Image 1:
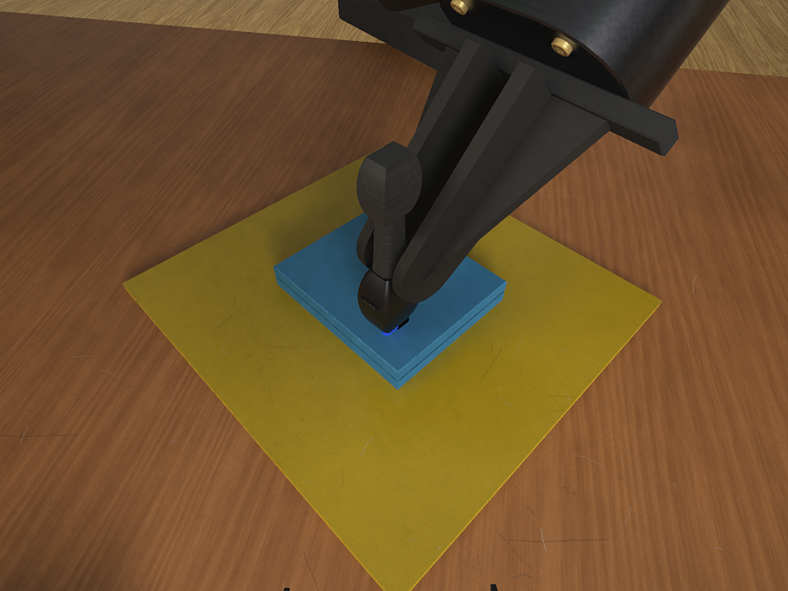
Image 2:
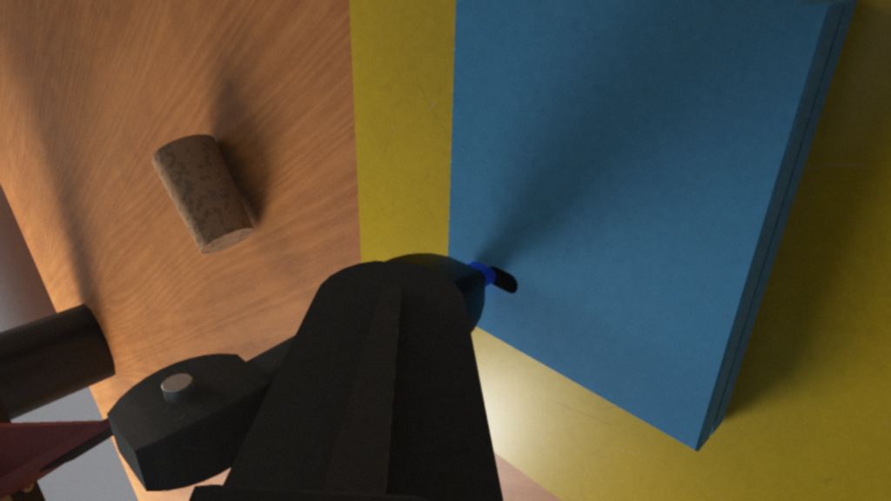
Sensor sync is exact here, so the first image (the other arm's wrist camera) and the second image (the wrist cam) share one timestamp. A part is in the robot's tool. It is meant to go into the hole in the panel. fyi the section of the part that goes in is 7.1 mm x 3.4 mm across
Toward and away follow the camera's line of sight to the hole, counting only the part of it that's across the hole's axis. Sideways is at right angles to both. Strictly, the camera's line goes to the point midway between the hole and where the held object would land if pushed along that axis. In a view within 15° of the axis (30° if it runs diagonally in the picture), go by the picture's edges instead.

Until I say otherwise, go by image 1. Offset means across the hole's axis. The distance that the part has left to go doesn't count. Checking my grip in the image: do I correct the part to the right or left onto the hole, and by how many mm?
Right, 3.4 mm
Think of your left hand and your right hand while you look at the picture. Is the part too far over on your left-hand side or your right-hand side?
It's too far over on the left-hand side.
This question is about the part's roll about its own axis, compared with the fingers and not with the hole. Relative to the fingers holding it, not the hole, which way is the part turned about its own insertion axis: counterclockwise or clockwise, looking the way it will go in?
Counterclockwise
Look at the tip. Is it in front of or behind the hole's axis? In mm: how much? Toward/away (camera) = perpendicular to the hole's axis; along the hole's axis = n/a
In front, 3.6 mm
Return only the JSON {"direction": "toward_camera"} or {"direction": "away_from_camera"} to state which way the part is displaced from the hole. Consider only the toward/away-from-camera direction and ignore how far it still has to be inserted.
{"direction": "toward_camera"}
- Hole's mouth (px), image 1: (399, 321)
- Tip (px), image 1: (390, 329)
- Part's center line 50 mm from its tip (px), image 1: (389, 218)
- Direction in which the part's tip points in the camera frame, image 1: [0.00, 0.67, 0.74]
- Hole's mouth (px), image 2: (502, 279)
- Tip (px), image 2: (483, 271)
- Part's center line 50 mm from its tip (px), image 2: (266, 381)
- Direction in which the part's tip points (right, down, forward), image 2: [0.70, -0.31, 0.64]
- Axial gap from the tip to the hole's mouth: 0.1 mm
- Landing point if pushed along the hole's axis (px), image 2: (483, 271)
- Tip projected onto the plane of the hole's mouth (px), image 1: (390, 329)
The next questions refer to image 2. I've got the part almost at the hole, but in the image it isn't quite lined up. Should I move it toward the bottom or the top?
bottom
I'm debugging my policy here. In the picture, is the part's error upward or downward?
Upward
